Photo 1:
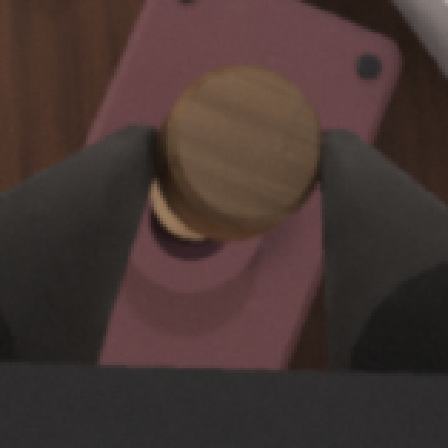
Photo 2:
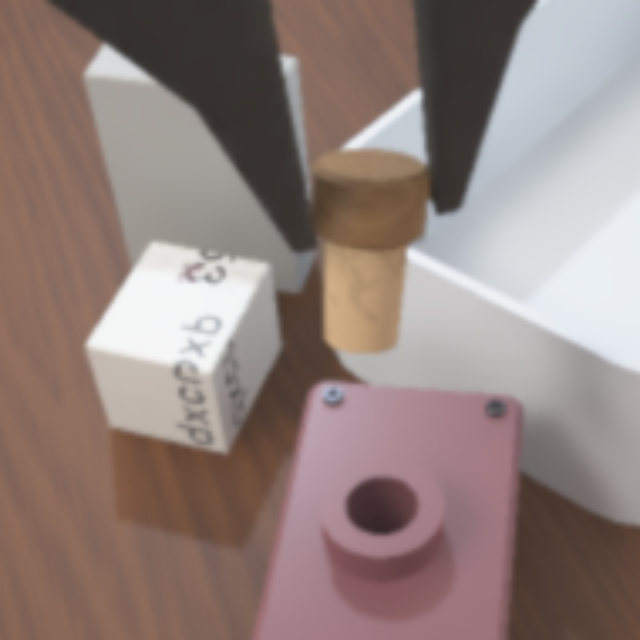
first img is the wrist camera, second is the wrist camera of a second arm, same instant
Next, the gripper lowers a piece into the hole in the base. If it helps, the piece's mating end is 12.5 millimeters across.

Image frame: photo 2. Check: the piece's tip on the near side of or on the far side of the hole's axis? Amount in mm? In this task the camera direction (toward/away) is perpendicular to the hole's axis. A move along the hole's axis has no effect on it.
far side, 8.3 mm
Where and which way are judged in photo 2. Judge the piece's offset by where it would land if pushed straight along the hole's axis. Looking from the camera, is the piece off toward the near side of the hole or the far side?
Far side
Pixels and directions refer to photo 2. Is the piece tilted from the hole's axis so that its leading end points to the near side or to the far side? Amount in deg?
near side, 20.3°
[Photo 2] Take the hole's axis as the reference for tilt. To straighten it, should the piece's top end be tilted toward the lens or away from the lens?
Toward the lens, 20.3 degrees.
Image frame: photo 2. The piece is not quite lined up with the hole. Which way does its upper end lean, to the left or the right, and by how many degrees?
To the right, 6.0°
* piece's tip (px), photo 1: (196, 191)
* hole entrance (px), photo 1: (192, 216)
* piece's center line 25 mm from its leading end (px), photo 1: (242, 148)
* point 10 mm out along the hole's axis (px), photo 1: (193, 228)
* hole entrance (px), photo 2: (381, 505)
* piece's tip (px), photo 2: (361, 338)
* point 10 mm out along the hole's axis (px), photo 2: (380, 469)
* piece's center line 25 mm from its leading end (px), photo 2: (370, 183)
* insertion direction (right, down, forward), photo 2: [0.06, 0.62, 0.78]
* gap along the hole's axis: 33.2 mm
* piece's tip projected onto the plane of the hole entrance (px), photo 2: (369, 469)
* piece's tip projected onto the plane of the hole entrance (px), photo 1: (192, 158)
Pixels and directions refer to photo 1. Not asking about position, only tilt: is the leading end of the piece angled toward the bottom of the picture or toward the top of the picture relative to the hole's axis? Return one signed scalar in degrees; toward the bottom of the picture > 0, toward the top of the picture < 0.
18.3
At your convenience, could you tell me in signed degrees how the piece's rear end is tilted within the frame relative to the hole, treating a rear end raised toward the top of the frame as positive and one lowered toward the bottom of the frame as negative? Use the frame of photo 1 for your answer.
+18.3°
